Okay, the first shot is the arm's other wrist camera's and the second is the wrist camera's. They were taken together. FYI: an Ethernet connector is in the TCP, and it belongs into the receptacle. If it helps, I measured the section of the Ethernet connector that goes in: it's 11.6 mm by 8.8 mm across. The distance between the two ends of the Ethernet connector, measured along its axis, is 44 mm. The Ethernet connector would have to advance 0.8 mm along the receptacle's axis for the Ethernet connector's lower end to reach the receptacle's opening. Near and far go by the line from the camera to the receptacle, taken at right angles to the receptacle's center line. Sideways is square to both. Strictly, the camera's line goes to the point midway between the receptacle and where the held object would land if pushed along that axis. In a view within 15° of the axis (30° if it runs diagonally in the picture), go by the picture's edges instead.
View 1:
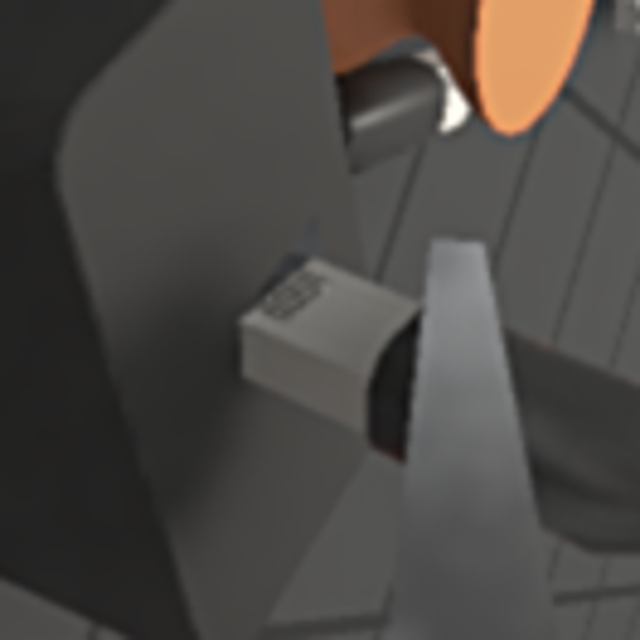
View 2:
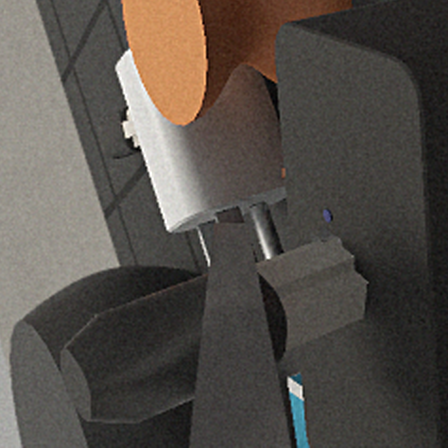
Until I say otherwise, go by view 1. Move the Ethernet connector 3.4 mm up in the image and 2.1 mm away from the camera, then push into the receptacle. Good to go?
No. Swing the Ethernet connector's tail end 4° up in the image and 3° away from the camera, pivoting on its tip. Turn it 13° counterclockwise, as seen from its tail end. Then make that move, and guide it straight in.
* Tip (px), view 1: (276, 315)
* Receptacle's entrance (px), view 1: (289, 281)
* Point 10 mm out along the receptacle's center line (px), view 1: (377, 312)
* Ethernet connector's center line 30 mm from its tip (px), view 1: (545, 435)
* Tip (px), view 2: (342, 277)
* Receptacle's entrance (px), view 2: (332, 267)
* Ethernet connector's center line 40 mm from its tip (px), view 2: (104, 372)
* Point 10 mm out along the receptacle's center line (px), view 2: (277, 285)
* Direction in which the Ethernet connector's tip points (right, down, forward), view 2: [0.85, -0.19, 0.50]
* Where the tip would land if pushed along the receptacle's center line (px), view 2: (347, 275)
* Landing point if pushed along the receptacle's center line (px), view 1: (269, 312)
